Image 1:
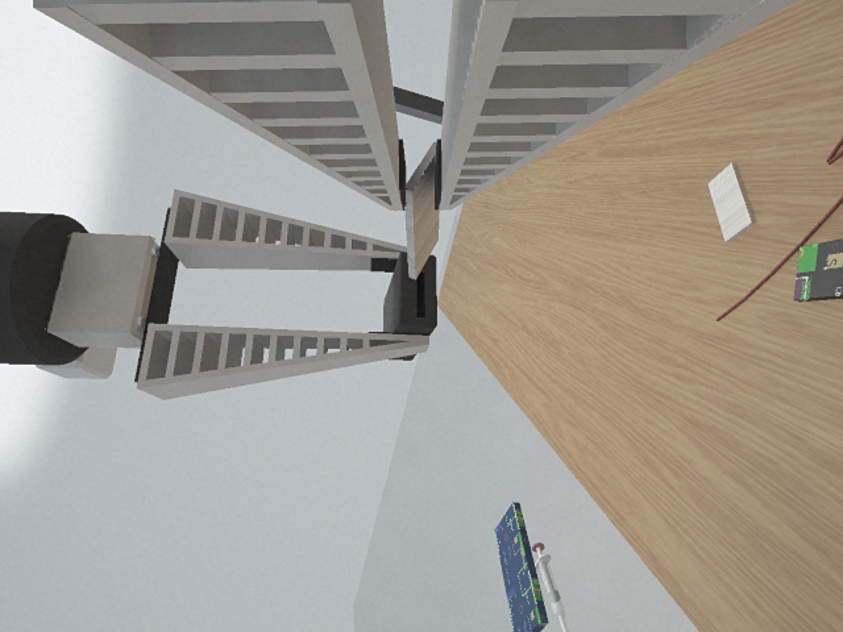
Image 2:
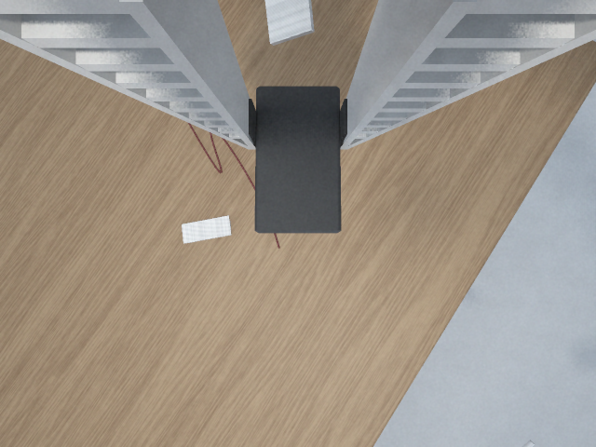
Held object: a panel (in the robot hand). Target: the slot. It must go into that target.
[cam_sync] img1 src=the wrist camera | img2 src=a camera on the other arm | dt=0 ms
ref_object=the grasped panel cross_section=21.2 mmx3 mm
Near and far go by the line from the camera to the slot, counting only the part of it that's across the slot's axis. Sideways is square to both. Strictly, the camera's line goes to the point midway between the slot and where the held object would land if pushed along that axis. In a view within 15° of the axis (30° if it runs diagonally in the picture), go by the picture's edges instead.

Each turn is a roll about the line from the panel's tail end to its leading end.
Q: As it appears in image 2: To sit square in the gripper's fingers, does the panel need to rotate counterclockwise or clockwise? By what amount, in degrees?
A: clockwise, 27 degrees

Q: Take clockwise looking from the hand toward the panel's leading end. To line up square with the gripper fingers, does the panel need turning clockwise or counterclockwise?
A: counterclockwise

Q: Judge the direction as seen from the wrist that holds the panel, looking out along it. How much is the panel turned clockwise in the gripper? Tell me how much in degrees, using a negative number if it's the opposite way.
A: 27

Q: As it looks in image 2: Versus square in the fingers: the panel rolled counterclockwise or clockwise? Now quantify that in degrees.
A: counterclockwise, 27 degrees
